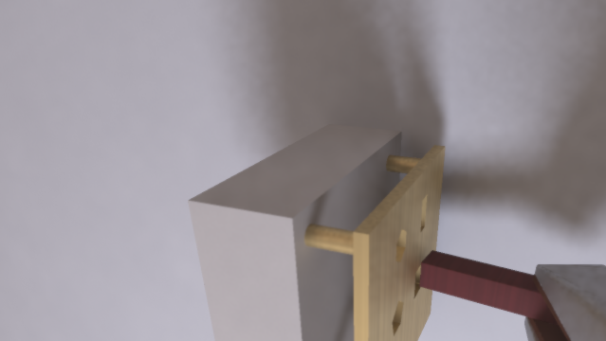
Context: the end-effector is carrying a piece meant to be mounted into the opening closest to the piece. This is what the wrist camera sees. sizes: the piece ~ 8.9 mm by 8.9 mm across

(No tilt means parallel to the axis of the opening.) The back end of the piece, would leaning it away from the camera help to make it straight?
Yes

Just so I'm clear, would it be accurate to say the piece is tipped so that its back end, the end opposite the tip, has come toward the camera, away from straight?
Yes

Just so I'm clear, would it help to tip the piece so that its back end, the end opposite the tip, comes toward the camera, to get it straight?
No

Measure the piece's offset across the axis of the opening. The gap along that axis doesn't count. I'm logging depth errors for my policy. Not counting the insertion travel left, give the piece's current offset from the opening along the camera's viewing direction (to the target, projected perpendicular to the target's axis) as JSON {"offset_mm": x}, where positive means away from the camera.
{"offset_mm": 3.4}

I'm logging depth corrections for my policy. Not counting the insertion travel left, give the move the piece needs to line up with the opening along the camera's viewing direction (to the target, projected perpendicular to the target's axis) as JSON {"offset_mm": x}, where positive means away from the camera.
{"offset_mm": -3.4}

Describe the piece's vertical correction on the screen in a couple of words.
Move it down

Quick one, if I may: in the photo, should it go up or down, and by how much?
Down, 3.6 mm

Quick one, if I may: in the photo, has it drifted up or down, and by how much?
Up, 3.6 mm

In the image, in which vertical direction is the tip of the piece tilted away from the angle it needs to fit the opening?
Up

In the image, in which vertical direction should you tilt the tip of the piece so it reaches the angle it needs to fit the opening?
Down

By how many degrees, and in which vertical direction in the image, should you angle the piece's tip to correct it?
4° down
